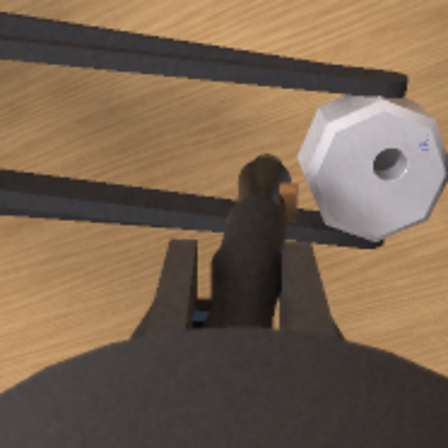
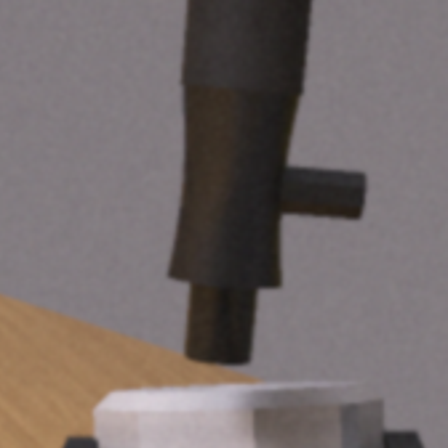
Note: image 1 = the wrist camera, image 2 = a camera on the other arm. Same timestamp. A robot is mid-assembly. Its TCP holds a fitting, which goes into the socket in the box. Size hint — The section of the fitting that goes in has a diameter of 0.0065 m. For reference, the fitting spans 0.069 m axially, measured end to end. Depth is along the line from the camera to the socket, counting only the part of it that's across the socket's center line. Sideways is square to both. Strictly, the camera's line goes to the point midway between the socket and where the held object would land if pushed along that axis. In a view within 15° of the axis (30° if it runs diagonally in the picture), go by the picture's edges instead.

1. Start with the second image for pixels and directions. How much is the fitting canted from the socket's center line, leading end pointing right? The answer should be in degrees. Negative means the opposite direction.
-7
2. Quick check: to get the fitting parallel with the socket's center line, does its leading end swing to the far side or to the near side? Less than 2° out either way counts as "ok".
Near side
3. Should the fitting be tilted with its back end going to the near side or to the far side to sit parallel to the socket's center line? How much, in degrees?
Far side, 9°
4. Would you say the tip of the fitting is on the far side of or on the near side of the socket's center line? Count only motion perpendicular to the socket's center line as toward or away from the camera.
Near side
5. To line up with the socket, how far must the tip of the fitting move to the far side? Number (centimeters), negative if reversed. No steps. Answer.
+2.64
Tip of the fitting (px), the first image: [267, 167]
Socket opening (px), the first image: [390, 165]
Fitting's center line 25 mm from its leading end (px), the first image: [257, 224]
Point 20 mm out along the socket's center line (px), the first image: [412, 196]
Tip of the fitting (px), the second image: [217, 359]
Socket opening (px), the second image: [216, 387]
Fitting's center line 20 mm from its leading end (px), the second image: [236, 145]
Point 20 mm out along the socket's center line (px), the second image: [209, 207]
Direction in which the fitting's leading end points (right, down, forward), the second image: [-0.09, 0.97, 0.22]
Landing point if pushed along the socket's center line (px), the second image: [218, 394]
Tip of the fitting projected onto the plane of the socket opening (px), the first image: [266, 162]
